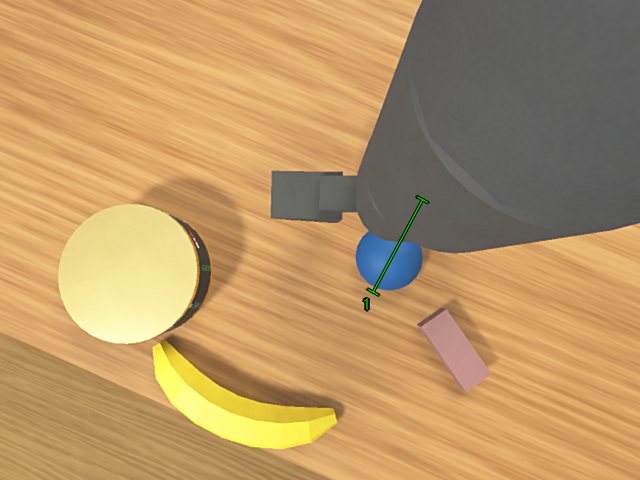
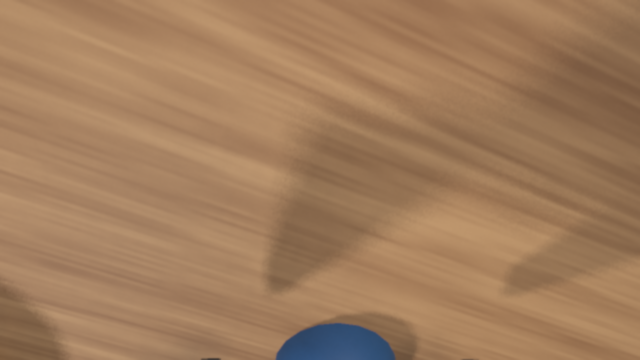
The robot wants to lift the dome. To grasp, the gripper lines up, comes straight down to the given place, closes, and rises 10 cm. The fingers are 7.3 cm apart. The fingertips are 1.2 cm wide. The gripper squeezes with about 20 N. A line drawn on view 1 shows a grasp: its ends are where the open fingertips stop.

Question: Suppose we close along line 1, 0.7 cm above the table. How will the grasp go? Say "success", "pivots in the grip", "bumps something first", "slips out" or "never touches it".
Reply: success
